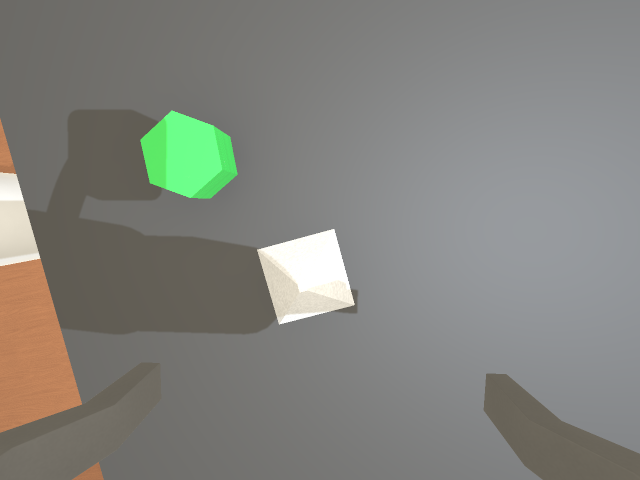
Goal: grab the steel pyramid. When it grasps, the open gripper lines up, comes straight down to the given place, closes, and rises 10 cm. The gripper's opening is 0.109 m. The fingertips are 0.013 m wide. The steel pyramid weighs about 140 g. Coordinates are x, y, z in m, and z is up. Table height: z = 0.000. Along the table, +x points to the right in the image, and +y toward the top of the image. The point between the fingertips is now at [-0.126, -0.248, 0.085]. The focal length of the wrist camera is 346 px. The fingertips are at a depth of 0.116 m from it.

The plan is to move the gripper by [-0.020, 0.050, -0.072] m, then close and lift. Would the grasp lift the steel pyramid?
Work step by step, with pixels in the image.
Open fingertips: [186, 222] and [391, 226]
Their height above the table: 0.012 m
Way in: clear.
Between the pads: nothing. They close 0.009 m short of it.
Answer: No
